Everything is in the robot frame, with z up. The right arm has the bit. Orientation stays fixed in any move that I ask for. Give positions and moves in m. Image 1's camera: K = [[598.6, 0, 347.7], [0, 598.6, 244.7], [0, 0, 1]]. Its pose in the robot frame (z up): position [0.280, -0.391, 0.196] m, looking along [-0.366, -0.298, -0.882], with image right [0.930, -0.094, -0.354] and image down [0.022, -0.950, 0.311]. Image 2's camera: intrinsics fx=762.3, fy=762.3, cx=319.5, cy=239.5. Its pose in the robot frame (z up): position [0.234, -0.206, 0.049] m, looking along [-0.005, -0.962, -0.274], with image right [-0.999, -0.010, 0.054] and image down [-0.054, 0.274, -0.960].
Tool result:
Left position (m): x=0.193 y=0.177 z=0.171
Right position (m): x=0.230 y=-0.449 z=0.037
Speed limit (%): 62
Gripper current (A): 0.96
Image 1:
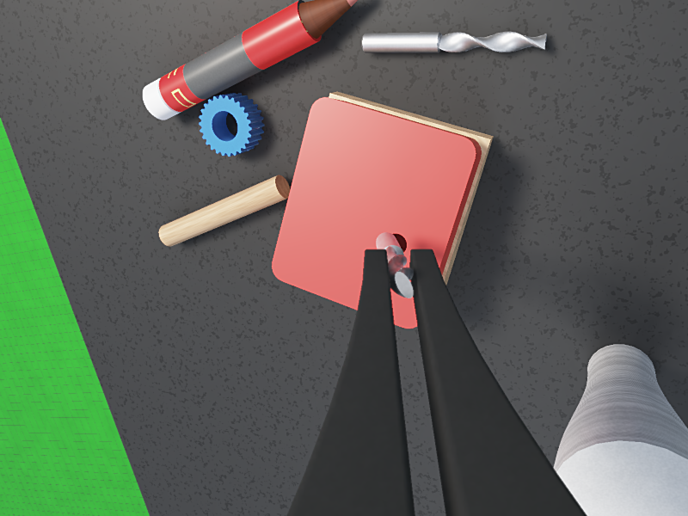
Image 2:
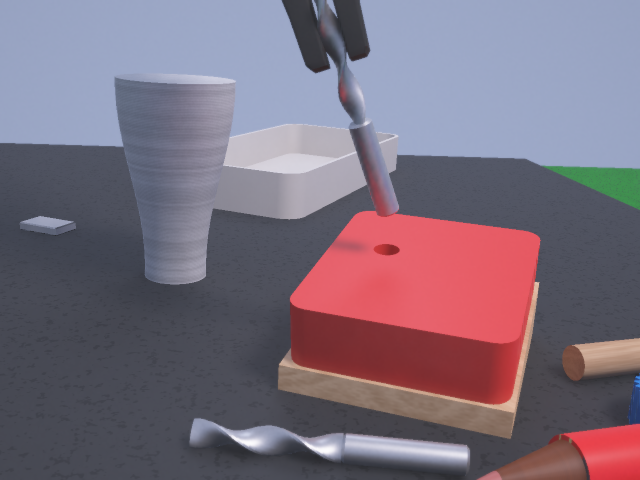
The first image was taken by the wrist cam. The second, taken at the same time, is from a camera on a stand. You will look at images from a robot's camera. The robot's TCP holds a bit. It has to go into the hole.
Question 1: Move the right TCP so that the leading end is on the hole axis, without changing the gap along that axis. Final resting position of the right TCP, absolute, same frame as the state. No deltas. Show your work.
Now at x=0.230 y=-0.449 z=0.037
Move by x=0.000 y=-0.003 z=0.001
x: 0.230 + 0.000 = 0.230
y: -0.449 - 0.003 = -0.452
z: 0.037 + 0.001 = 0.038
Answer: x=0.230 y=-0.452 z=0.038
